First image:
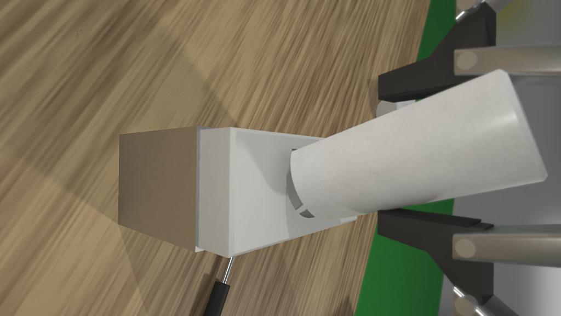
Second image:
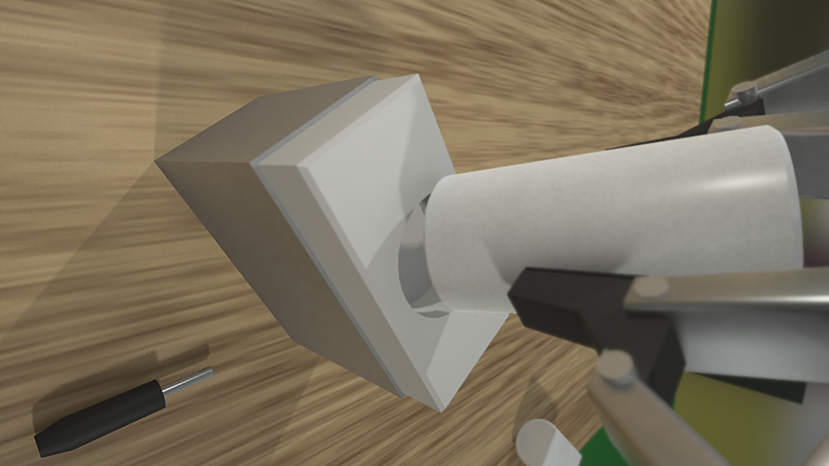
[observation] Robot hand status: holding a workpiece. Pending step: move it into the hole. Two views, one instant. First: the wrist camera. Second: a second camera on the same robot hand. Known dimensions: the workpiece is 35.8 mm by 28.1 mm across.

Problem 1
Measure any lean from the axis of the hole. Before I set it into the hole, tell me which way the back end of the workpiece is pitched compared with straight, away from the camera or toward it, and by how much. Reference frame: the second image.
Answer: Away from the camera by 11°
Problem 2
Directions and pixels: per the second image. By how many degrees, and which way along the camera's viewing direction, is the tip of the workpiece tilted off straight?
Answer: 11° toward the camera
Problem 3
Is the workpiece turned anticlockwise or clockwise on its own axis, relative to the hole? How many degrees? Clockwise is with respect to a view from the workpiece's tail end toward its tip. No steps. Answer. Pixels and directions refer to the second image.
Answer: anticlockwise, 1 degree
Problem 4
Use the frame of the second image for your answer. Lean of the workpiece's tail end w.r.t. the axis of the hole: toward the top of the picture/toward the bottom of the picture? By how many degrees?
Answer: up, 13 degrees
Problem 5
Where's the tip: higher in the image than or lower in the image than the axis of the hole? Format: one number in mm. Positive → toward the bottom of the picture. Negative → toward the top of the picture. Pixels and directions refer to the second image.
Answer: -3.2
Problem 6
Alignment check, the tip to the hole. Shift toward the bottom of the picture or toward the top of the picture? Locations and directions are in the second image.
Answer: down
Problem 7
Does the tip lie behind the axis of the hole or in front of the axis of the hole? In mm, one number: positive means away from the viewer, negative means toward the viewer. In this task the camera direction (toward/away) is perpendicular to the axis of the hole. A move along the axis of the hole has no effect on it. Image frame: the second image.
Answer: -4.0
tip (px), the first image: [317, 177]
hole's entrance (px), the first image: [313, 174]
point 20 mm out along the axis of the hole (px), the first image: [356, 177]
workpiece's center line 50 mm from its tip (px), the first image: [451, 136]
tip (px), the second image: [454, 243]
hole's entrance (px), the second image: [445, 253]
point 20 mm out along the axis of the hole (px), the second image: [506, 265]
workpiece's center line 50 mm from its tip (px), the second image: [671, 228]
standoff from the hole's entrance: 5.7 mm
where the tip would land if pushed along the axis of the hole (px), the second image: [438, 240]
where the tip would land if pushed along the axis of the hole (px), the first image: [306, 176]
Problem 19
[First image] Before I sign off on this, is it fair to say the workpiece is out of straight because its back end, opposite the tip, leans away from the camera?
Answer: No
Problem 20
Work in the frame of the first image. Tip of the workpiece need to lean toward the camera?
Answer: Yes
